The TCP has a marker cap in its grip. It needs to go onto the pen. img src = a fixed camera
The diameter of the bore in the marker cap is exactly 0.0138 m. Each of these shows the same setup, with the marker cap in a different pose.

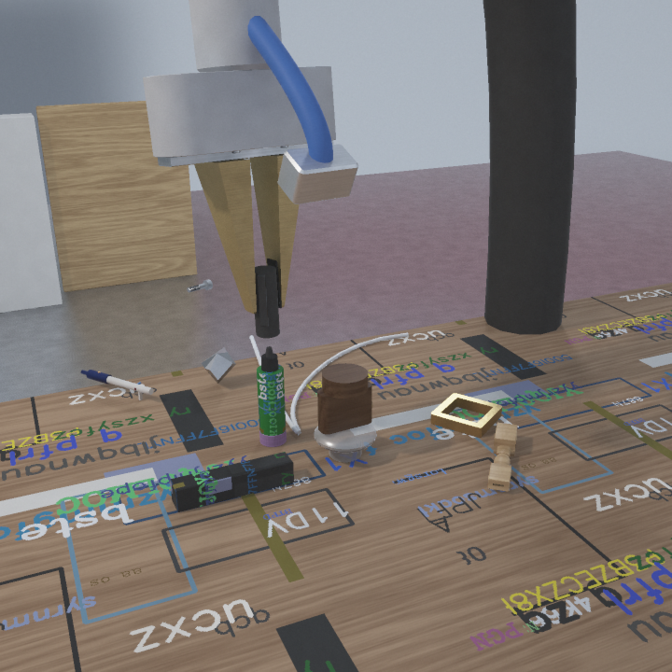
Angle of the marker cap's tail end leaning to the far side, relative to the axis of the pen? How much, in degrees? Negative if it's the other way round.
-1
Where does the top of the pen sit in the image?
(269,347)
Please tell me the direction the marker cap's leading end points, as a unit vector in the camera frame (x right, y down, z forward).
[0.03, 0.92, 0.40]

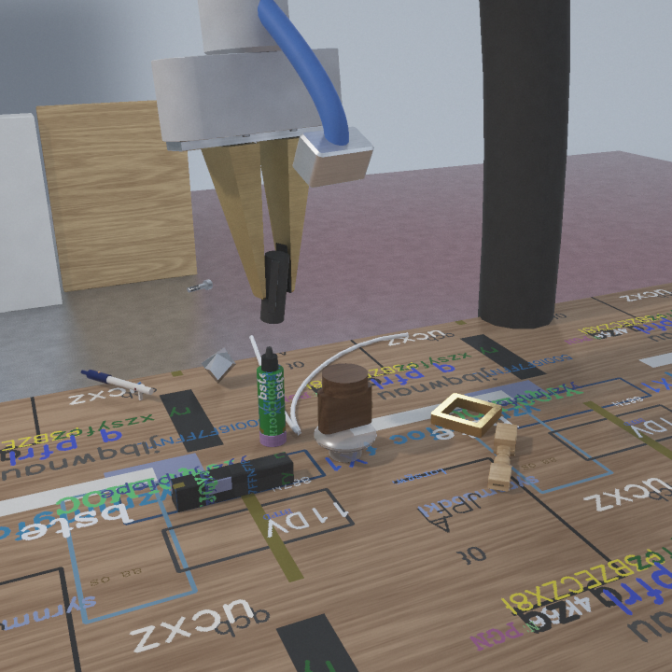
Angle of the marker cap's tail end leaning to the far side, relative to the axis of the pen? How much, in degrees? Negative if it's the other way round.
-3
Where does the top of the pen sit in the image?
(269,347)
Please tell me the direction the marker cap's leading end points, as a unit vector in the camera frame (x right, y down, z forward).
[-0.11, 0.90, 0.42]

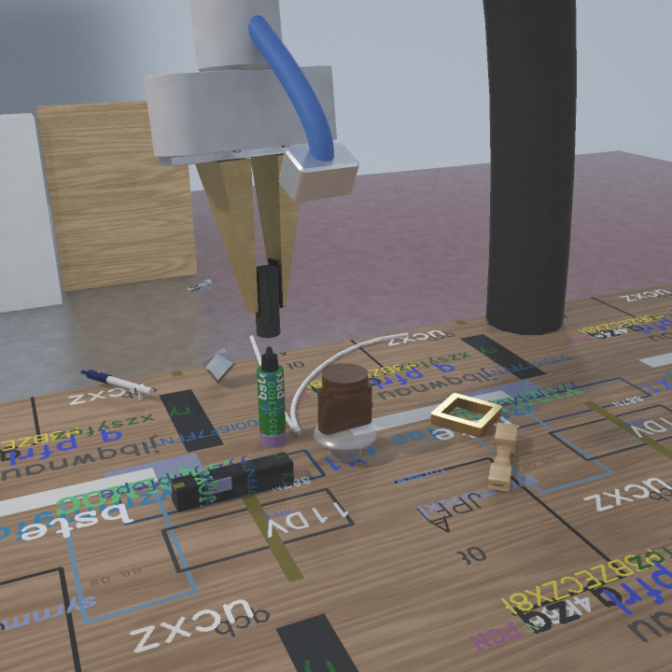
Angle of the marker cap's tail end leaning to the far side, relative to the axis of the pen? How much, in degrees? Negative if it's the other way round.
0
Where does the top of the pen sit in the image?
(269,347)
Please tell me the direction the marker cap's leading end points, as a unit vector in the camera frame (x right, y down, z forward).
[0.01, 0.92, 0.39]

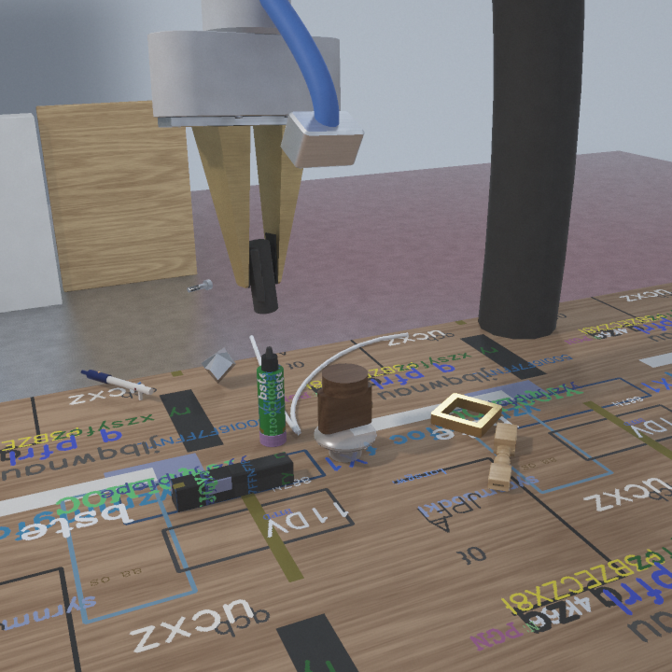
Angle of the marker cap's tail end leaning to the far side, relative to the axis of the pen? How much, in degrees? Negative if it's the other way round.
-2
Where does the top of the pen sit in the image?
(269,347)
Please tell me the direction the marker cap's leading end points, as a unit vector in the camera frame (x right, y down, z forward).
[0.09, 0.90, 0.42]

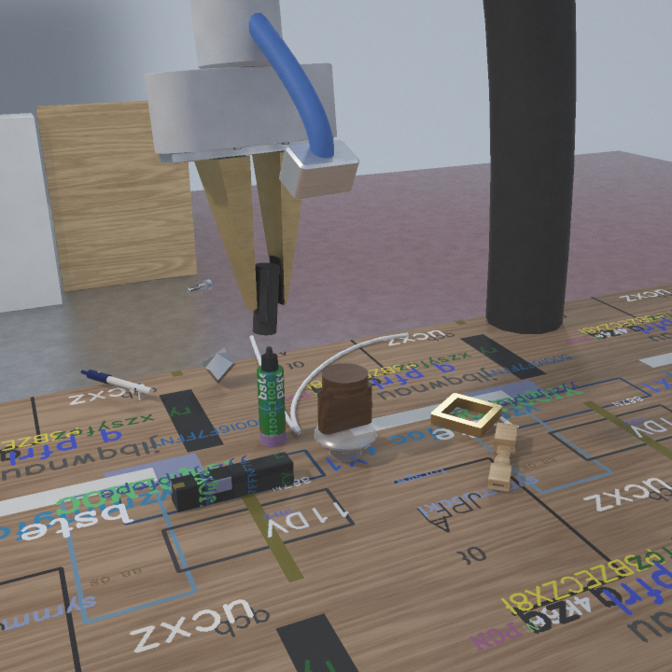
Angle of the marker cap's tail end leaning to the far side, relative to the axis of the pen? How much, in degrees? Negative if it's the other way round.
6
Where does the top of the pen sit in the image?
(269,347)
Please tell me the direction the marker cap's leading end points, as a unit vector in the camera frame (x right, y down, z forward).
[-0.07, 0.96, 0.29]

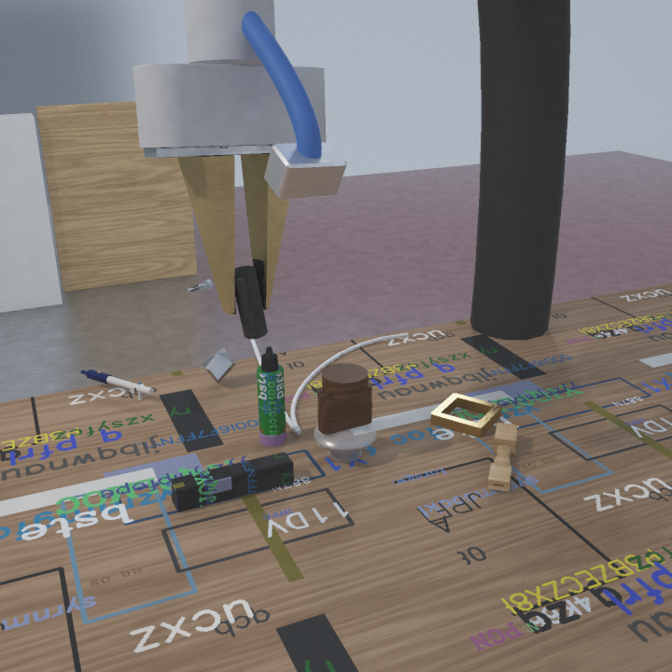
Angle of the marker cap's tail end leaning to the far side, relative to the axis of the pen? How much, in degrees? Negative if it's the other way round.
-4
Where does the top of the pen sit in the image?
(269,347)
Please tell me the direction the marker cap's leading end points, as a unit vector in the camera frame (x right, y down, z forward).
[0.14, 0.87, 0.46]

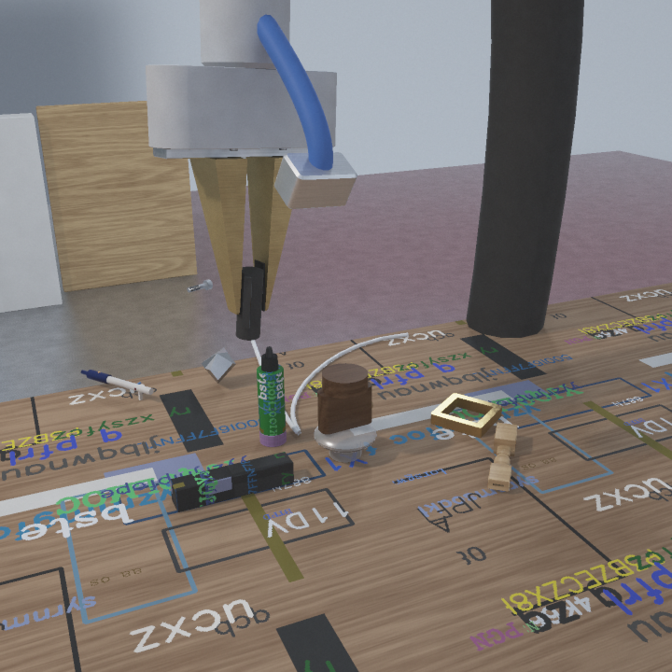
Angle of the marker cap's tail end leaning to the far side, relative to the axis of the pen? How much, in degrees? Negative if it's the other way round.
-1
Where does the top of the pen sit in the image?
(269,347)
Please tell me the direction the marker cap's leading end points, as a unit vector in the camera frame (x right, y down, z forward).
[-0.09, 0.92, 0.39]

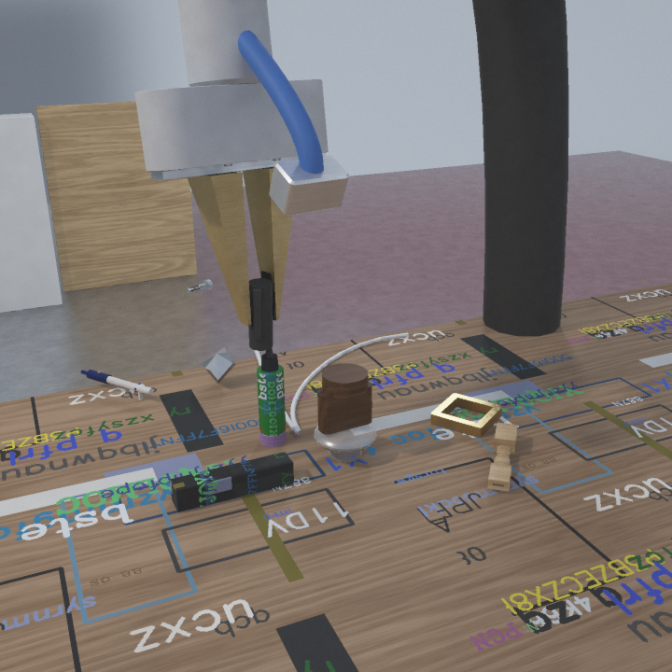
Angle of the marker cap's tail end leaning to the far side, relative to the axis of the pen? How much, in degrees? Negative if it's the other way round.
-3
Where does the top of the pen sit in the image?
(269,347)
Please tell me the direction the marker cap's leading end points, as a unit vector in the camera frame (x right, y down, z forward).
[-0.03, 0.90, 0.43]
